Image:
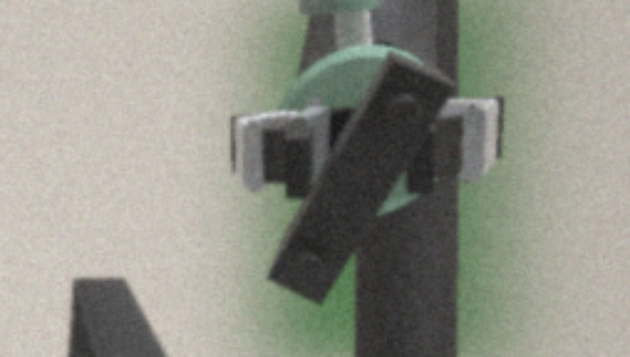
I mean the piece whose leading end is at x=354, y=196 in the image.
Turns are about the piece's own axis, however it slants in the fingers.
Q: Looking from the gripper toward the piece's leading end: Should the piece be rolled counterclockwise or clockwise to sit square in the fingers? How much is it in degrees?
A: 29° clockwise

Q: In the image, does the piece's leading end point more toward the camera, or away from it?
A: toward

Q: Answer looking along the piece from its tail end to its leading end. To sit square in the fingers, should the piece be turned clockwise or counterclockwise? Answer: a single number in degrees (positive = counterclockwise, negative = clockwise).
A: -29

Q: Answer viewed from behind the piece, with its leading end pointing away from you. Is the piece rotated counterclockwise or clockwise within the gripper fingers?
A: counterclockwise
